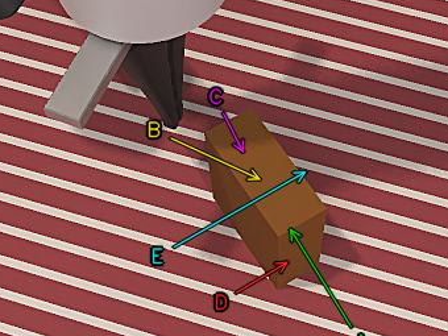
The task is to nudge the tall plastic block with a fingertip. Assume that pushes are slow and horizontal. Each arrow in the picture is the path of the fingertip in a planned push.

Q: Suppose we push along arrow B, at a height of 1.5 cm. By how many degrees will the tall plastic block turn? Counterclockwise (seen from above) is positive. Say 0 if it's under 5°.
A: -6
